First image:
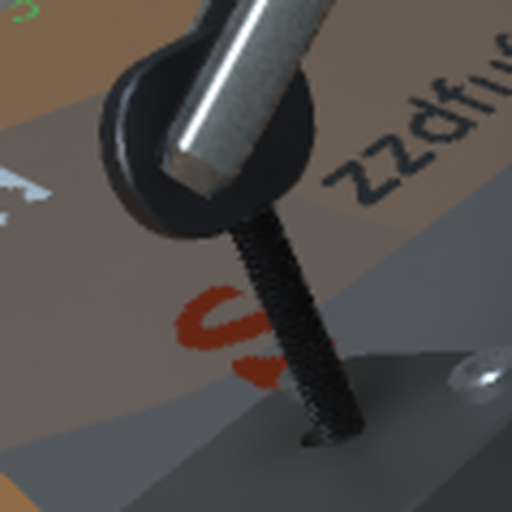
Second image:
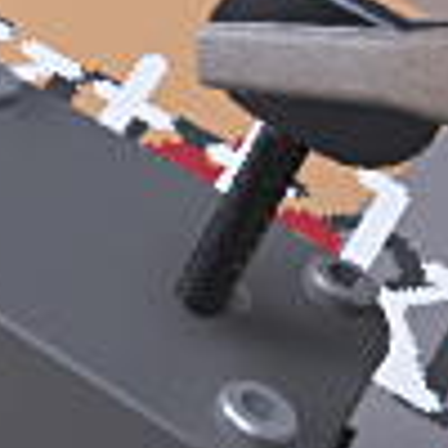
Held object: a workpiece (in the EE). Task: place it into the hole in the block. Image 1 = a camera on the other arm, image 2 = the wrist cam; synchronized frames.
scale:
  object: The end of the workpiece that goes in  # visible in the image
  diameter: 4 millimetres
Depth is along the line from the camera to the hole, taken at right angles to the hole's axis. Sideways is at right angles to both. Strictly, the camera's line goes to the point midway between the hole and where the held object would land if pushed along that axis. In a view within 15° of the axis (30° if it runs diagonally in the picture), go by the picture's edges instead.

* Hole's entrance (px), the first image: (326, 430)
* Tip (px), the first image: (343, 433)
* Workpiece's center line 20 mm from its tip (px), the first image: (239, 190)
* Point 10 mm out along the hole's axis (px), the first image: (272, 320)
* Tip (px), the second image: (196, 302)
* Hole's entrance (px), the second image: (222, 294)
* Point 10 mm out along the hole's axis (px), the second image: (270, 200)
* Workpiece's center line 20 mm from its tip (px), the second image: (299, 112)
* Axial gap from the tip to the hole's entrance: 1 mm
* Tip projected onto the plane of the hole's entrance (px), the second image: (193, 307)
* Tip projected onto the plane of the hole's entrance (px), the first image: (346, 439)

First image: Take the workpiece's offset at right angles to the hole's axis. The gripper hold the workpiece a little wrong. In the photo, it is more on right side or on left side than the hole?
Right side

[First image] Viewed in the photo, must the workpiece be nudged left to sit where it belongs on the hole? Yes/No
Yes

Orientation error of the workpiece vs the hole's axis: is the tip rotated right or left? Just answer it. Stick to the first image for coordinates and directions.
Left

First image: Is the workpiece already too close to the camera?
Yes
